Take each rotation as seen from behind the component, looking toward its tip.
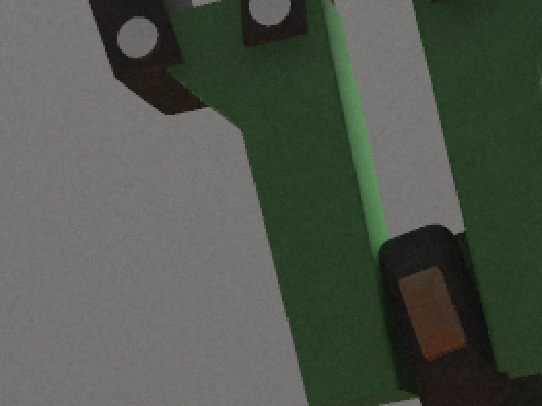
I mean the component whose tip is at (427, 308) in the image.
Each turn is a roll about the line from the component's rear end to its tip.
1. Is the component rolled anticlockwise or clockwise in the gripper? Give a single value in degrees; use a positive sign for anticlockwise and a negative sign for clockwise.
-8

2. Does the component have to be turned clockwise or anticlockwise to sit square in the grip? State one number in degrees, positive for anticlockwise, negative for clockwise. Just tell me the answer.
8
